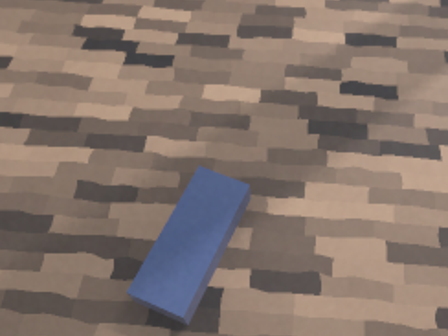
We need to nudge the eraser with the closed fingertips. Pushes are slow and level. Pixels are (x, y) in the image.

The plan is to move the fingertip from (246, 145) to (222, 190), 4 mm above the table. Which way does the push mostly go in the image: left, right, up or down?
down

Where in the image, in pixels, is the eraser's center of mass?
(193, 241)

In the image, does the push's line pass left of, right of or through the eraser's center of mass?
Through it

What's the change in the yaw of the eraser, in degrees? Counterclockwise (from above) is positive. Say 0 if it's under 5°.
0
